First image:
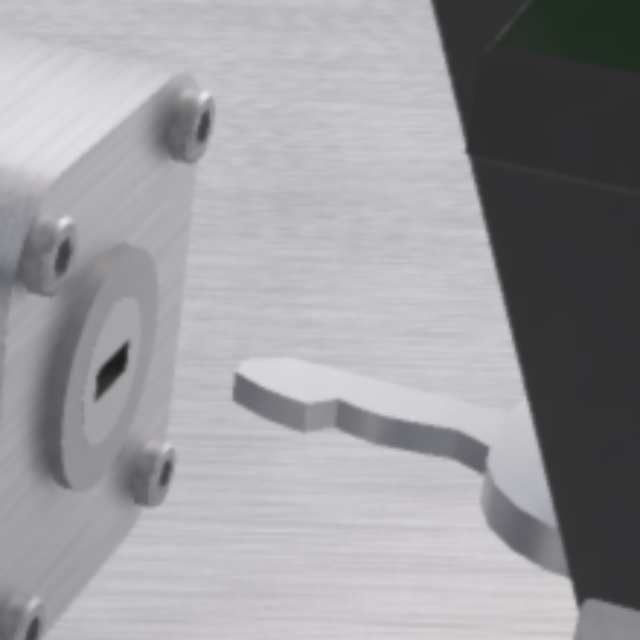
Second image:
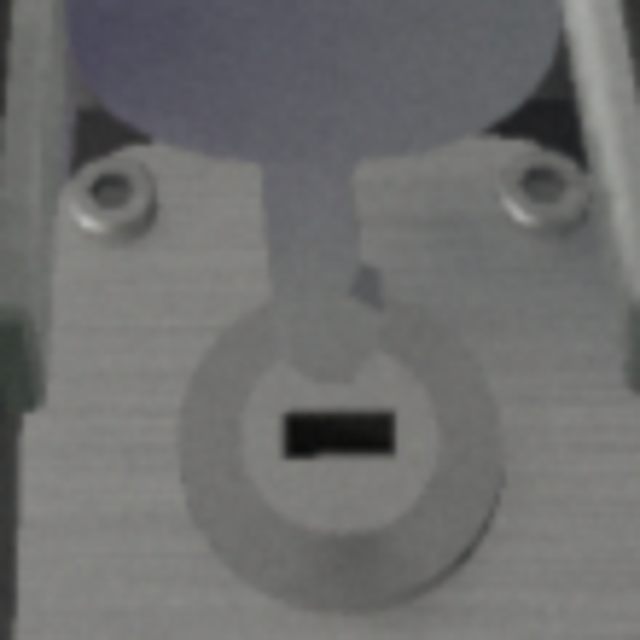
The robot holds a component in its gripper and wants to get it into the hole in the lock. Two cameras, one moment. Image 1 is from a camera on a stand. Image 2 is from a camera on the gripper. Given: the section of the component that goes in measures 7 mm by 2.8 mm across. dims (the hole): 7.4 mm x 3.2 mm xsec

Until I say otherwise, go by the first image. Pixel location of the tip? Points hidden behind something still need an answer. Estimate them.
(237, 380)

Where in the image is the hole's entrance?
(111, 370)

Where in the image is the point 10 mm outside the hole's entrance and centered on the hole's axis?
(222, 398)

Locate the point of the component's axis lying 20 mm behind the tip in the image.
(472, 441)

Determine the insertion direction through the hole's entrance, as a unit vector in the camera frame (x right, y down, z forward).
[-0.90, -0.26, 0.34]

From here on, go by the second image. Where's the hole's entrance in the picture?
(339, 434)

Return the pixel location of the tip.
(332, 362)

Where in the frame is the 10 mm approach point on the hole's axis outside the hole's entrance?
(332, 342)

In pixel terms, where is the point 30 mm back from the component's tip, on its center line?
(314, 41)

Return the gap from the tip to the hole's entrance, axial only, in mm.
11 mm

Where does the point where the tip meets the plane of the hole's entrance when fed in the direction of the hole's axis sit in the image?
(340, 465)

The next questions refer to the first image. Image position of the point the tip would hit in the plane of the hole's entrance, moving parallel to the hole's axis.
(113, 348)

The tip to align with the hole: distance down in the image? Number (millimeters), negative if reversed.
2

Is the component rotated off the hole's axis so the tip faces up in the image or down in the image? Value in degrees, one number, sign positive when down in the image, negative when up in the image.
0

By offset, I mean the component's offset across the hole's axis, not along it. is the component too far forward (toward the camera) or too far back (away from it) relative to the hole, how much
too far forward, 1 mm

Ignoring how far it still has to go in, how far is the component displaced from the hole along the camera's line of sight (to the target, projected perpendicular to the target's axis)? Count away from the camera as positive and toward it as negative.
-1 mm
